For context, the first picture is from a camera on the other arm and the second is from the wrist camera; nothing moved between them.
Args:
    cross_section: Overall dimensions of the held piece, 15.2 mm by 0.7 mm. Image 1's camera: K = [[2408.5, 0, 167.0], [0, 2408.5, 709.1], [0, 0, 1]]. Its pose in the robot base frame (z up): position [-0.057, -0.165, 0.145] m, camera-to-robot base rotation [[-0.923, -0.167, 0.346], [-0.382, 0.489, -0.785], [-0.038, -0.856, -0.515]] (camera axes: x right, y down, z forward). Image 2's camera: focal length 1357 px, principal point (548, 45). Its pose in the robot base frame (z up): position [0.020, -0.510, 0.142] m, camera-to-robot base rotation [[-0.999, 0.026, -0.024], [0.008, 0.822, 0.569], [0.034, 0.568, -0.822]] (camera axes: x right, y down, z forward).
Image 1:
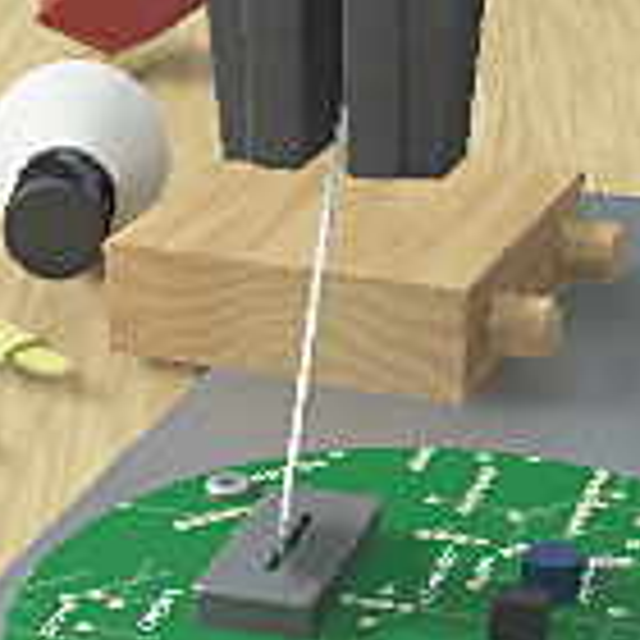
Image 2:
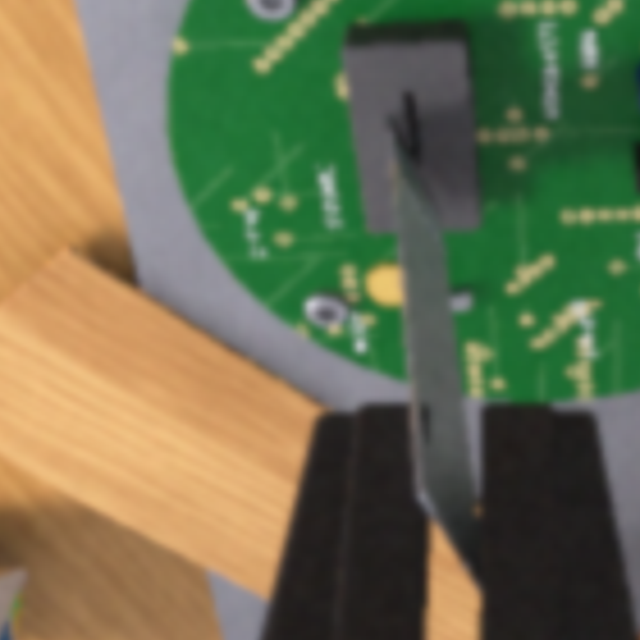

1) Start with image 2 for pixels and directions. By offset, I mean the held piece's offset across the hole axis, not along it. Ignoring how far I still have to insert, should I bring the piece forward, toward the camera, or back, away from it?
I should bring it forward.
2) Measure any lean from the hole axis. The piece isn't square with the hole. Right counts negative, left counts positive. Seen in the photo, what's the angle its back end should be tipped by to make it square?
6°
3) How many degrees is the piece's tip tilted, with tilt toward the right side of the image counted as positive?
-6°
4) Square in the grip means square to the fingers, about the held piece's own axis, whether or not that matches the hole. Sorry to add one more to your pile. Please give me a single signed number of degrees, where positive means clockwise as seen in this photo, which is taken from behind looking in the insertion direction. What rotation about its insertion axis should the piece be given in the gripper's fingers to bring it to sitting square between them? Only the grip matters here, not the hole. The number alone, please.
22
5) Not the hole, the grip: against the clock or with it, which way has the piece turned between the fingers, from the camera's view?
against
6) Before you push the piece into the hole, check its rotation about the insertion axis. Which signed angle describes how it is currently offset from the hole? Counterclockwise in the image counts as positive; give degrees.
+18°
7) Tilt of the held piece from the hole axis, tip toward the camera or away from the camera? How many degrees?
7° away
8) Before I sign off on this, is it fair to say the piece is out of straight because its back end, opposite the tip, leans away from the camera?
No
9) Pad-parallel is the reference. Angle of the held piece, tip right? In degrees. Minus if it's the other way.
-6
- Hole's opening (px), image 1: (290, 540)
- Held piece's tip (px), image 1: (281, 543)
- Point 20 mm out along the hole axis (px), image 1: (288, 385)
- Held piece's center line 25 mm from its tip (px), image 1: (309, 343)
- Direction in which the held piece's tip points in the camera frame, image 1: [-0.11, 0.88, 0.47]
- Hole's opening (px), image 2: (415, 144)
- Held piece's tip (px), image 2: (413, 162)
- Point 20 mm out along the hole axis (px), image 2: (406, 259)
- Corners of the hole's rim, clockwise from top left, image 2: (404, 92), (413, 92), (425, 193), (416, 193)
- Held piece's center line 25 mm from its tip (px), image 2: (427, 292)
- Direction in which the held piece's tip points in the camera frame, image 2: [-0.15, -0.47, 0.87]
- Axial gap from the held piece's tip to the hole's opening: 1 mm
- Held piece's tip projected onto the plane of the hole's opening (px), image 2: (413, 159)
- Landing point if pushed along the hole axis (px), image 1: (281, 548)
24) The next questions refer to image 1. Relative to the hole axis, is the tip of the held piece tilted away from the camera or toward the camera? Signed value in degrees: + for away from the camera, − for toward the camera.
-3
